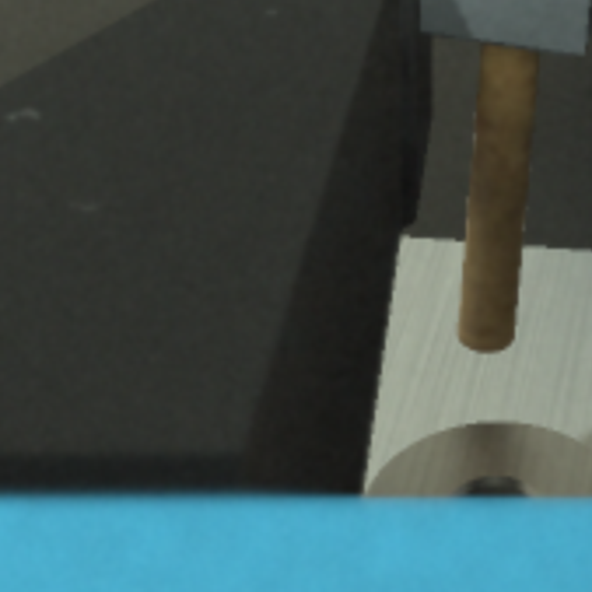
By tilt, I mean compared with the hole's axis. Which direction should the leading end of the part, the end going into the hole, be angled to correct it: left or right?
right
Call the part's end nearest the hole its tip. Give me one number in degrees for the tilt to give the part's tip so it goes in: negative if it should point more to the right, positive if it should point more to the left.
-4.5°
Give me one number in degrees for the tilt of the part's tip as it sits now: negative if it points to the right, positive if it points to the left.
+4.5°
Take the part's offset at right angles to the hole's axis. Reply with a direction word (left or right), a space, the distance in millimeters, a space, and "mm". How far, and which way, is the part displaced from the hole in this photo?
left 1 mm
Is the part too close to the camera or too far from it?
Too far
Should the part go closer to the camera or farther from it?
Closer
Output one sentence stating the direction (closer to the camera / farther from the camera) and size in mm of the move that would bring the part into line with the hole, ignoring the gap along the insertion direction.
Move it 14 mm closer to the camera.
